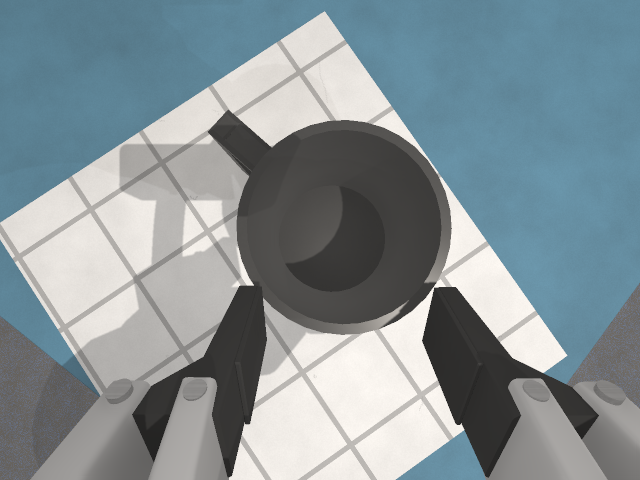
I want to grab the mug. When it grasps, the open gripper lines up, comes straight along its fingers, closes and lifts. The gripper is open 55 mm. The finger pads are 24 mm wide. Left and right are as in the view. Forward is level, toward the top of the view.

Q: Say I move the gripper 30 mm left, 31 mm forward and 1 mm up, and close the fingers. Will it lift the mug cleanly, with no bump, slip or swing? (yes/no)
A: yes
